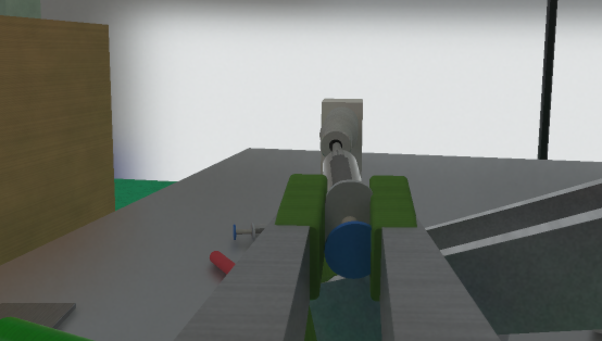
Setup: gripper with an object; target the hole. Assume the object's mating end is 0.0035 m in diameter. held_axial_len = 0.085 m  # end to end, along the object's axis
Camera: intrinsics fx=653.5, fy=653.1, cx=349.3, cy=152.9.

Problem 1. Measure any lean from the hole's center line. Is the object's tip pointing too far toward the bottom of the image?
No
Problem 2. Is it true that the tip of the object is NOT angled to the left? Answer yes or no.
no
